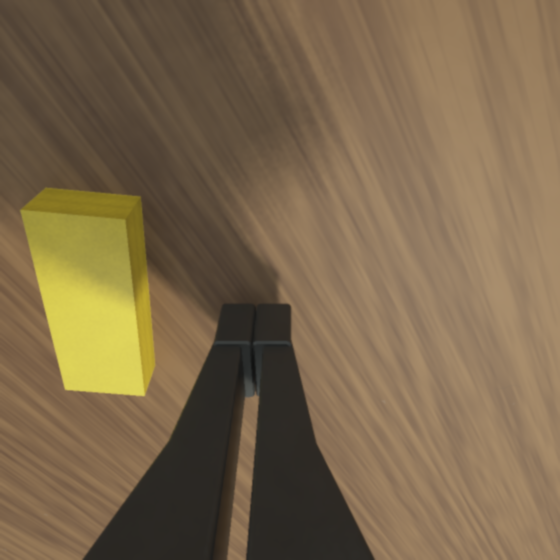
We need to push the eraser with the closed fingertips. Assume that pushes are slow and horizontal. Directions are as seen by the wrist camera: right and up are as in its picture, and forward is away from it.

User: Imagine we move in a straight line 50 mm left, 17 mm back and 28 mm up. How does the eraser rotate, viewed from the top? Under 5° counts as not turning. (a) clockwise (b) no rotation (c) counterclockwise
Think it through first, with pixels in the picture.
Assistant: The push goes from (257, 330) to (52, 225).
In the picture, it goes mostly left.
The center of mass is at (99, 301). Projected to the push's height, it's at (97, 305).
The push's line passes above the center of mass.
Pushing left, above the center of mass, turns it counterclockwise.
Answer: c

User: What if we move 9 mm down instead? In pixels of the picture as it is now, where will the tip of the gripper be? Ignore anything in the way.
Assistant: (257, 360)

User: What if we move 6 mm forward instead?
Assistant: (258, 328)

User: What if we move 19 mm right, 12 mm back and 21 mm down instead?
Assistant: (329, 416)
